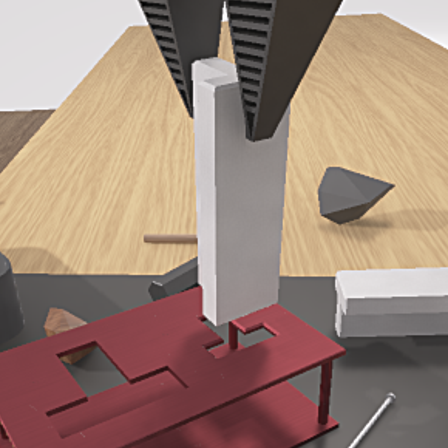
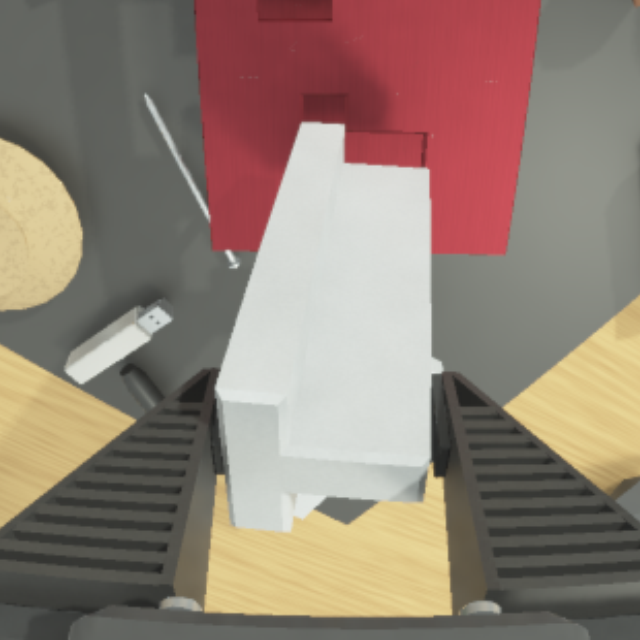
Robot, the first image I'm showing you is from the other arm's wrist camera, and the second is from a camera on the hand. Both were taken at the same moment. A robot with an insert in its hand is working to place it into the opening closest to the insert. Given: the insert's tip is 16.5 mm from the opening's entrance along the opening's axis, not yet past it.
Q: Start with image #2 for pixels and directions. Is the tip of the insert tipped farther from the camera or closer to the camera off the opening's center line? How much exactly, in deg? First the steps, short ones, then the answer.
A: If it were straight, the insert would be seen about 29° from end-on
It's seen about 27° from end-on
Its back end leans 29 - 27 = 2° closer to the camera, so its tip points farther from the camera
Answer: Farther, 2°
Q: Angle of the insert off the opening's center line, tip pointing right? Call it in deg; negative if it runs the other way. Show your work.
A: Tip at (364, 181)
50 mm back along its center line: (349, 294)
If it were straight, that would be at (371, 300)
The difference has a component of 22.0 px left
At about 4.91 px/mm, that's 22.0 / 4.91 = 4.5 mm
Its back end leans asin(4.5 / 50) = 5° that way, so its tip points right
Answer: 5
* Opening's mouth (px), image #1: (228, 329)
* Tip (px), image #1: (227, 298)
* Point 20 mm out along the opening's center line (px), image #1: (227, 291)
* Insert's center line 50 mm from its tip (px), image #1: (227, 197)
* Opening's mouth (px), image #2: (363, 152)
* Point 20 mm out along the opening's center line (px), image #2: (365, 188)
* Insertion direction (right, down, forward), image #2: [0.01, -0.60, 0.80]
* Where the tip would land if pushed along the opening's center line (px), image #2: (363, 152)
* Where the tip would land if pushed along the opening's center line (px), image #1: (228, 329)
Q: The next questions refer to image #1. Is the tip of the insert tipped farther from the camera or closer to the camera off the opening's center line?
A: Farther
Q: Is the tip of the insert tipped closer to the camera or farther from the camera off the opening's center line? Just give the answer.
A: Farther
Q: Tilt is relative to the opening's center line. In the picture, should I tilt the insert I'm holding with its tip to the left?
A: No
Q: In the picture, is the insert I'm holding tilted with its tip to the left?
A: Yes
